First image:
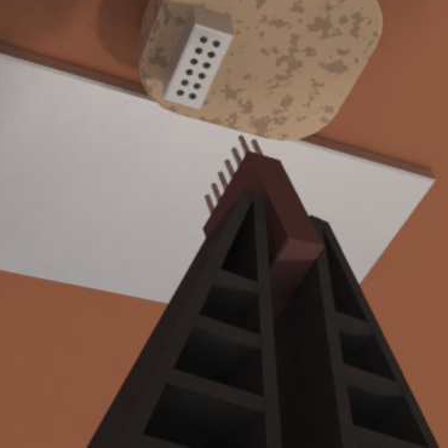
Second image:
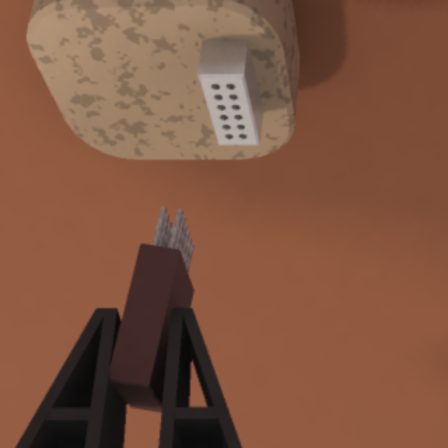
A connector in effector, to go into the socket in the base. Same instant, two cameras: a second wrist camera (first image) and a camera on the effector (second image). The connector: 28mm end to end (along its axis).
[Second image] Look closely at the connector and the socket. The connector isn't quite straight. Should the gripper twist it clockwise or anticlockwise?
anticlockwise
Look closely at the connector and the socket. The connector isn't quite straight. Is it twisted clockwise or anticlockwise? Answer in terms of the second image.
clockwise
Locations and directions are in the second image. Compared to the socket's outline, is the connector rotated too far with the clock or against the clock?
with
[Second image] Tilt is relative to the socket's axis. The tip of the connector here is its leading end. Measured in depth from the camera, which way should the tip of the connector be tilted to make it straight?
Away from the camera
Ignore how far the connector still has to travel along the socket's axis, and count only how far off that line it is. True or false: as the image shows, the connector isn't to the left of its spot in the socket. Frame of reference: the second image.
False
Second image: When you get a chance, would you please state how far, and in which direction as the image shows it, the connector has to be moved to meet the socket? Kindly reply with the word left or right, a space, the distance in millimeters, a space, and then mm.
right 5.9 mm
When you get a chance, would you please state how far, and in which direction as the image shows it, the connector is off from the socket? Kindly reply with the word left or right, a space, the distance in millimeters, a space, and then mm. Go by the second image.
left 5.9 mm
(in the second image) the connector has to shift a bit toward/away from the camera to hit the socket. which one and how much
away, 0.7 mm
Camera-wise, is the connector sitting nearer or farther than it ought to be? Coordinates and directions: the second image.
nearer
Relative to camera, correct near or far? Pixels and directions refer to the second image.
Far
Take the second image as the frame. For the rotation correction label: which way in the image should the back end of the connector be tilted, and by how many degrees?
Right, 5°
